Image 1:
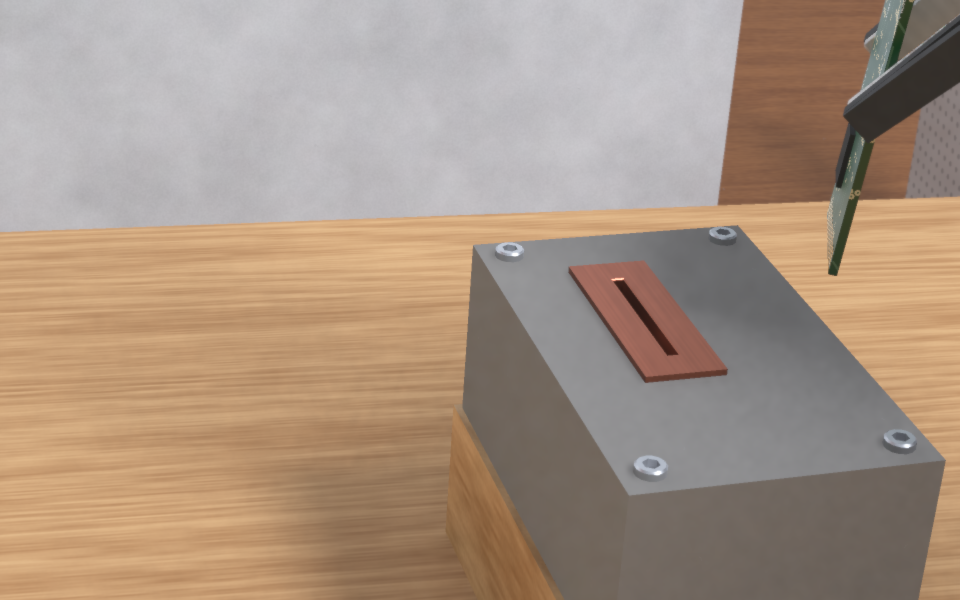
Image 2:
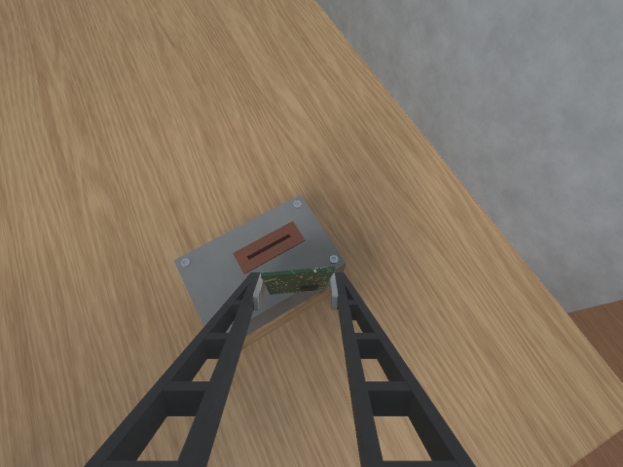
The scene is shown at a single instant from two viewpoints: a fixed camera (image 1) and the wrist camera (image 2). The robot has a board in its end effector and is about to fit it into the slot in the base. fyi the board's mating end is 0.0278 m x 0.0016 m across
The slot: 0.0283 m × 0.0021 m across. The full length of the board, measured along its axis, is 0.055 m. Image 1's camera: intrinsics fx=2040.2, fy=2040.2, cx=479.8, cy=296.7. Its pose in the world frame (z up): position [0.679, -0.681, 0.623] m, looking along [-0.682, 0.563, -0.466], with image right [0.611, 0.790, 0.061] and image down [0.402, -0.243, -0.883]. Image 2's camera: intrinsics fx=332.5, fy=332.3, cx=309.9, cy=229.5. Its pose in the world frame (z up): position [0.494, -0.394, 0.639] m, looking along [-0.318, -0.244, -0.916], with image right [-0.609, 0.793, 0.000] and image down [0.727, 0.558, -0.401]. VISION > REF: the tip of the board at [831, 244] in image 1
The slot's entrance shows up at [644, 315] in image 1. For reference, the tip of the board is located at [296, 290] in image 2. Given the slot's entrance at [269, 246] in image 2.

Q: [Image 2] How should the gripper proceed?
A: Tilt the board's top 6° to the far side, pivoting on its lower end. Twist it 25° counterclockwise, as seen from its top. Shift the board 8 mm left and 33 mm to the far side. Then slide it straight in.

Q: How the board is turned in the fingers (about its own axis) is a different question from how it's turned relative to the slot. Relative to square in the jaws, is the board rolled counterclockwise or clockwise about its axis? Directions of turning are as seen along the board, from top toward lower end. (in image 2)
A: Counterclockwise
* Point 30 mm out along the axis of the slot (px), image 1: [662, 160]
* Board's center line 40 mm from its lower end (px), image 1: [890, 33]
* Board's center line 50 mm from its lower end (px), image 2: [298, 273]
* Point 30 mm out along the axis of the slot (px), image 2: [262, 225]
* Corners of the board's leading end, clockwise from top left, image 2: [269, 291], [322, 286], [322, 289], [270, 294]
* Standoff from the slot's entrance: 12 mm
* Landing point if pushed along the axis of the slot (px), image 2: [297, 295]
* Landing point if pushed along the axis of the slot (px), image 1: [822, 301]

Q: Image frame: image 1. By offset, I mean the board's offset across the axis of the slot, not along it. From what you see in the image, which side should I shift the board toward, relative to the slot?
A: The left

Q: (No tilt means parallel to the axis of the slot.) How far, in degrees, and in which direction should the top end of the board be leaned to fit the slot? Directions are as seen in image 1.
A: 6° to the left

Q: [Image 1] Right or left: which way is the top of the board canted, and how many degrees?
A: Right, 6 degrees
